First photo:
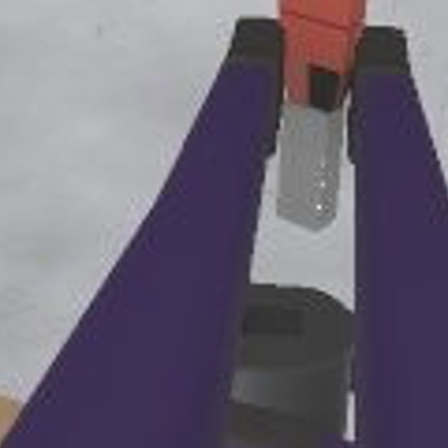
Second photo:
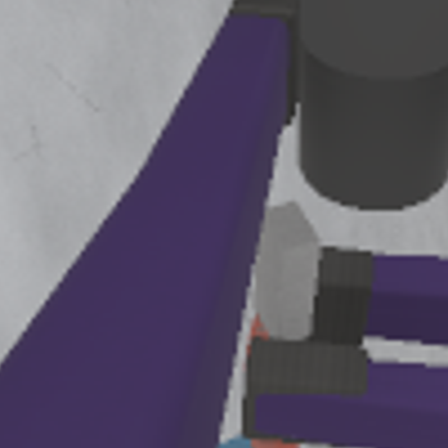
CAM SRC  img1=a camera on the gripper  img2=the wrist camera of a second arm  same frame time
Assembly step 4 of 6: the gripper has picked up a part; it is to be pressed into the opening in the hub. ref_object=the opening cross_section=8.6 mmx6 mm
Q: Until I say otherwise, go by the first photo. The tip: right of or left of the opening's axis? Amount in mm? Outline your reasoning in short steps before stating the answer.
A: Tip at [306, 218], opening at [271, 320]
Gap along the axis ≈ 11.7 mm
Pushed straight in, it lands at [303, 280]
Its miss has a component of 30.4 px right
Scale that way ≈ 6.7 px/mm
Offset = 30.4 / 6.7 = 4.5 mm
Answer: 4.5 mm right

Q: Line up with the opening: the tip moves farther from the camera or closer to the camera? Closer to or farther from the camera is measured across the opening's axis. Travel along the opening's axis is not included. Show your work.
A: The first photo: tip at [306, 218], opening at [271, 320]
The second photo: tip at [290, 225], opening at [371, 138]
Let g be the gap along the axis, d the offset away from the first photo's camera, and s the offset to the right in the first photo
s ≈ 4.5 mm
In the first photo it looks 14.8 mm out along the axis: 0.75 g + 0.67 d - 0.01 s = 14.8
In the second photo it looks -9.3 mm across the axis (right is positive): -1.0 d - 0.04 s = -9.3
Solving: g = 11.6 mm, d = 9.1 mm
Answer: Closer

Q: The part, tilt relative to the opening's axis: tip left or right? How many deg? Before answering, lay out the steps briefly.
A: Tip at [306, 218]
30 mm back along its center line: [320, 29]
If it were straight, that would be at [314, 35]
The difference has a component of 5.8 px right
At about 7.42 px/mm, that's 5.8 / 7.42 = 0.8 mm
Its tail end leans asin(0.8 / 30) = 2° that way, so its tip points left
Answer: 2° left

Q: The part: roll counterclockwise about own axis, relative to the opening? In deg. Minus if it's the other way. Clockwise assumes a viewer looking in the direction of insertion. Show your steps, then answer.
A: Across its tip, its midline runs from [285, 209] to [327, 226]
Matched to the opening, that would run from [280, 216] to [331, 219]
So it's rolled about 31° clockwise
Answer: -31

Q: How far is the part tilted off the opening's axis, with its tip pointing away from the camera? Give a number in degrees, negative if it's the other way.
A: -4

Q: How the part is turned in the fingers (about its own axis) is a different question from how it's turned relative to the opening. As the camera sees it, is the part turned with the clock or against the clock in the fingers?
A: with

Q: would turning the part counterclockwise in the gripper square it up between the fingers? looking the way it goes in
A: yes

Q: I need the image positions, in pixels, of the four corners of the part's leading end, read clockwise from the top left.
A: [275, 216], [294, 202], [336, 219], [318, 234]

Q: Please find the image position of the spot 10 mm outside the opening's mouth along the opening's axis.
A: [272, 265]

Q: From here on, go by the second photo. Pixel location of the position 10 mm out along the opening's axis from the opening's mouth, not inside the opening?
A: [367, 194]

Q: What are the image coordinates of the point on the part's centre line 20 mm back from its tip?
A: [280, 325]

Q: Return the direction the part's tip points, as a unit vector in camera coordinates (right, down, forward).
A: [0.13, -0.75, -0.65]

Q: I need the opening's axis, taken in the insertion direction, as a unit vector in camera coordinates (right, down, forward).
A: [0.06, -0.74, -0.67]

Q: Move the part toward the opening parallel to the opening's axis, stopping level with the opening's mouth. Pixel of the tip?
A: [289, 158]

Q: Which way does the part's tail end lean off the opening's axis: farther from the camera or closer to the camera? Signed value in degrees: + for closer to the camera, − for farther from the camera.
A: 1
